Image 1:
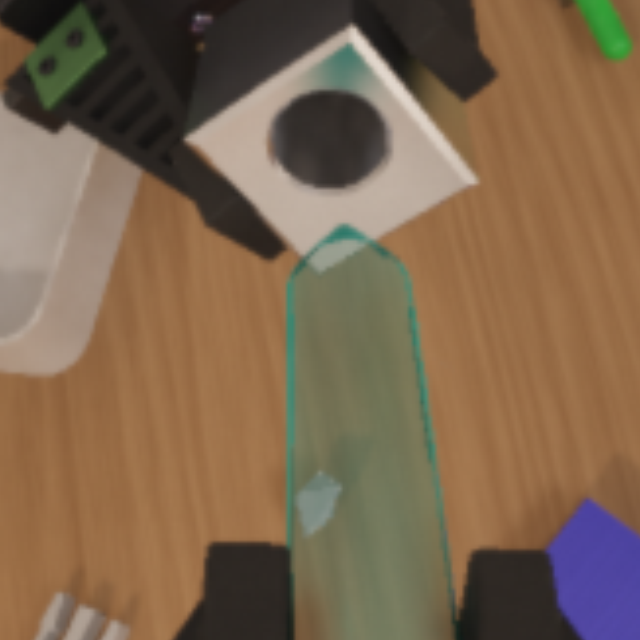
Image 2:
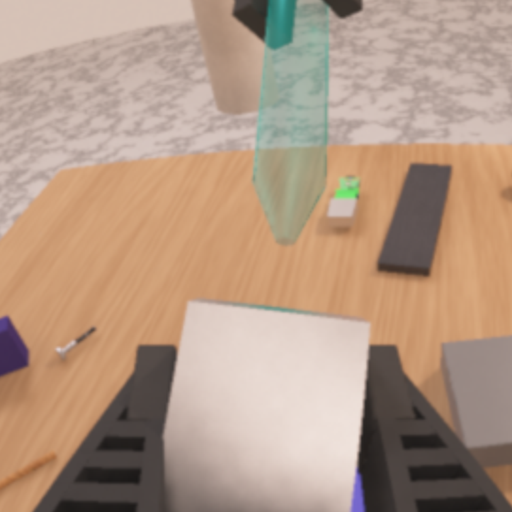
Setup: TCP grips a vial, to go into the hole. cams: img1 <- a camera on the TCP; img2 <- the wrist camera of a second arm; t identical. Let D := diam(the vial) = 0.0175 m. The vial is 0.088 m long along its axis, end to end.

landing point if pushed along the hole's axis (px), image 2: (272, 335)
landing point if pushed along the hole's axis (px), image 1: (342, 160)
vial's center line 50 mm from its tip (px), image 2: (295, 77)
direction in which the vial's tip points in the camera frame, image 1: [-0.01, -0.74, 0.67]
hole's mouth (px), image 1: (329, 143)
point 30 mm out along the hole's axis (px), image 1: (330, 245)
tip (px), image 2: (285, 241)
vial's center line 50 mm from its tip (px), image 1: (361, 452)
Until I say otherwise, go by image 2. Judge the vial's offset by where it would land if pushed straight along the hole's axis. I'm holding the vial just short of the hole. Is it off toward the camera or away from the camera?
It's off away from the camera.
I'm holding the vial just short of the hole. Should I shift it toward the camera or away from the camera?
I should shift it toward the camera.
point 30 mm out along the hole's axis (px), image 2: (288, 205)
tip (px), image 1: (344, 236)
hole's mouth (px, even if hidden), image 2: (271, 329)
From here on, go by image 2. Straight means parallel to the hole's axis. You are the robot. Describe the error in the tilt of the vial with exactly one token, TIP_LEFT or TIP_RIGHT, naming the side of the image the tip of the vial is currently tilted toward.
TIP_RIGHT
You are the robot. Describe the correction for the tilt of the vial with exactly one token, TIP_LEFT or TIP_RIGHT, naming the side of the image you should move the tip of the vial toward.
TIP_LEFT
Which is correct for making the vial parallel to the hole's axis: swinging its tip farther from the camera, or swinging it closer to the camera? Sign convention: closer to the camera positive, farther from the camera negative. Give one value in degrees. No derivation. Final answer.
1.4
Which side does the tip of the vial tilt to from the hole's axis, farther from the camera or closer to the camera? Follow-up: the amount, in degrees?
farther, 1.4 degrees
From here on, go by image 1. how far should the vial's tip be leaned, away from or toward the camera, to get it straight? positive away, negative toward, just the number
-3.2°
